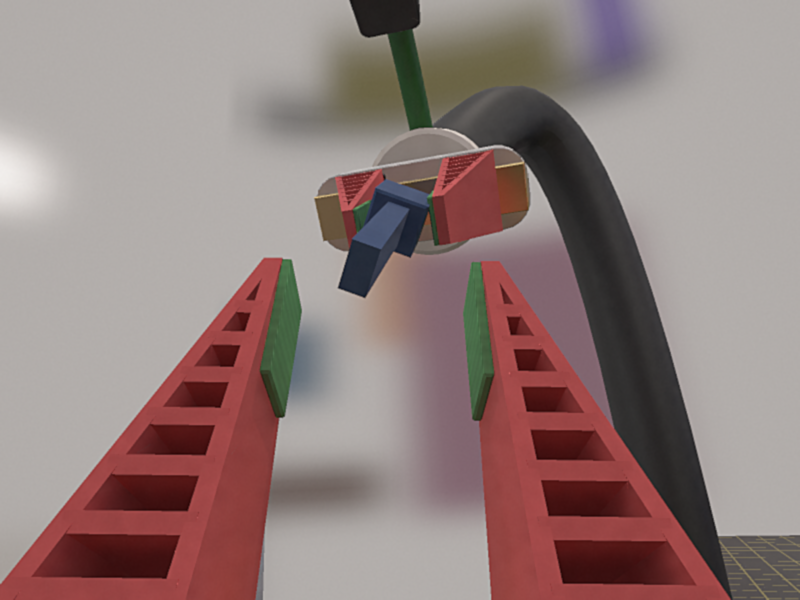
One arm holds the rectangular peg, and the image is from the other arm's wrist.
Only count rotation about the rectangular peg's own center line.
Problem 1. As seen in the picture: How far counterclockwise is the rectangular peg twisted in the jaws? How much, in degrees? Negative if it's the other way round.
-28
